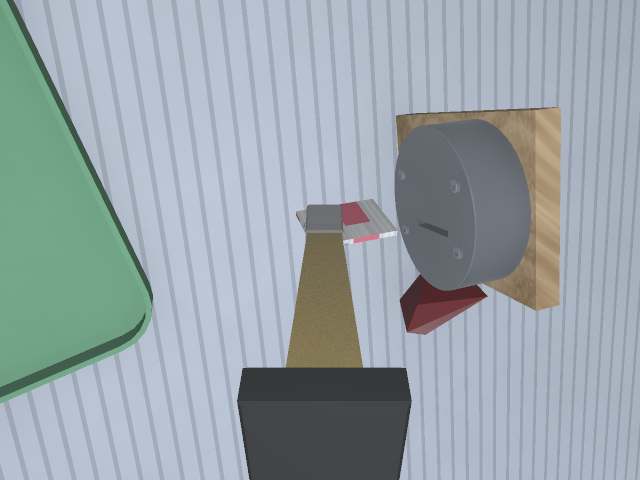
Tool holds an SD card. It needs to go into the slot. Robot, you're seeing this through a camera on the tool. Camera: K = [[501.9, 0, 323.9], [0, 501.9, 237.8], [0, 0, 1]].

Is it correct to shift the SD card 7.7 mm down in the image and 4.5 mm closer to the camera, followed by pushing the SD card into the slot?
No. Turn the SD card 21° counterclockwise, as seen from its rear end. Then make that move, and guide it straight in.
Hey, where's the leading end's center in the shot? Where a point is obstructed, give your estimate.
(384, 216)
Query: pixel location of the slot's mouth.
(431, 227)
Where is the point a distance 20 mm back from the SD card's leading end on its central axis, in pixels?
(335, 224)
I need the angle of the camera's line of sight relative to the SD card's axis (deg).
68
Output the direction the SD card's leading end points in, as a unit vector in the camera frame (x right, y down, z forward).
[0.95, -0.17, 0.25]
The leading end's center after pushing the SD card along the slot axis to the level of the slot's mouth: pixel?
(423, 209)
